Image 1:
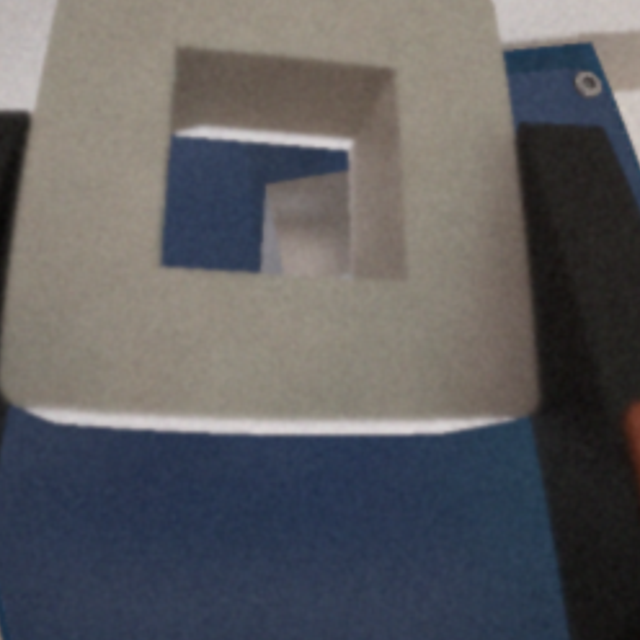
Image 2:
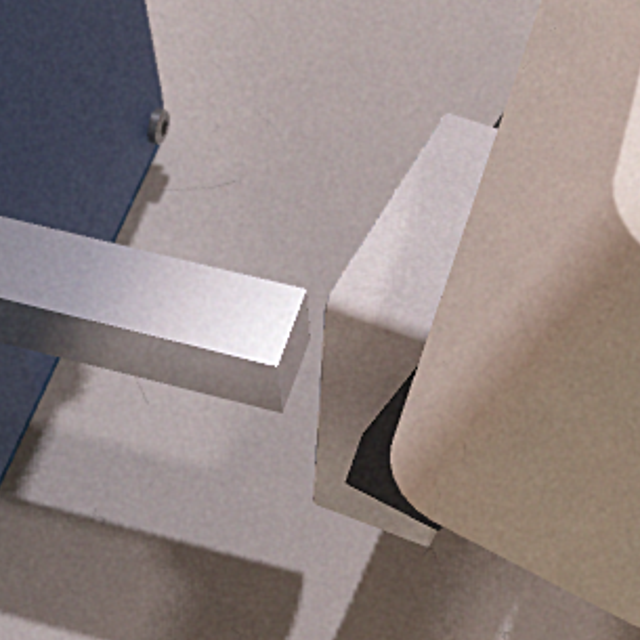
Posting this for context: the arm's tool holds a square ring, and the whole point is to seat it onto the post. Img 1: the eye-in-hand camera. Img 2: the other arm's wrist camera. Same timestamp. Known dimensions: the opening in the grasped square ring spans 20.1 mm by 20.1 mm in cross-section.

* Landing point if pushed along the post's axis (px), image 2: (313, 292)
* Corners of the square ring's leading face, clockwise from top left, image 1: (83, 40), (435, 75), (459, 431), (36, 420)
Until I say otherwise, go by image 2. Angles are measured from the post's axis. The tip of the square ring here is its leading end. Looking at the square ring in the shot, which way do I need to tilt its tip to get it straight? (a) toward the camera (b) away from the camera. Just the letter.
a
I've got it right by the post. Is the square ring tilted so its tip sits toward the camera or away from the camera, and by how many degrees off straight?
Tip away from the camera, 3.8°
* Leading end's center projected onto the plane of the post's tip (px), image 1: (257, 253)
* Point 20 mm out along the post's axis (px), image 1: (351, 158)
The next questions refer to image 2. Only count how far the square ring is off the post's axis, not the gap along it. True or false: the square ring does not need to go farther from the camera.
True
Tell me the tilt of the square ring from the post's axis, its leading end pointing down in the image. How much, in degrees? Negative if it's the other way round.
-5.7
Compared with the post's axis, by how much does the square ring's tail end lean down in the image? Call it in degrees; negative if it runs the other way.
5.7
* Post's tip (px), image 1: (329, 224)
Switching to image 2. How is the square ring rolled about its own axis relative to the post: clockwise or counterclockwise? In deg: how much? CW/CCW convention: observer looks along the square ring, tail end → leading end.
Clockwise, 12.0 degrees
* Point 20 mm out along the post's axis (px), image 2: (430, 385)
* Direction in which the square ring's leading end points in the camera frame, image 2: [-0.93, -0.32, 0.20]
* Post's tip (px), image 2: (294, 351)
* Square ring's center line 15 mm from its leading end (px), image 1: (281, 170)
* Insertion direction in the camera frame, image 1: [-0.10, 0.36, 0.93]
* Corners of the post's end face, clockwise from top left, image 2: (306, 289), (310, 338), (282, 413), (277, 366)
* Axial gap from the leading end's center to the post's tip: 9.9 mm
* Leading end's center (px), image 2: (379, 308)
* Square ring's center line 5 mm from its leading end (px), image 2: (412, 319)
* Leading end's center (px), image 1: (258, 227)
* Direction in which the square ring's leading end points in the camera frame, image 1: [-0.21, 0.37, 0.90]
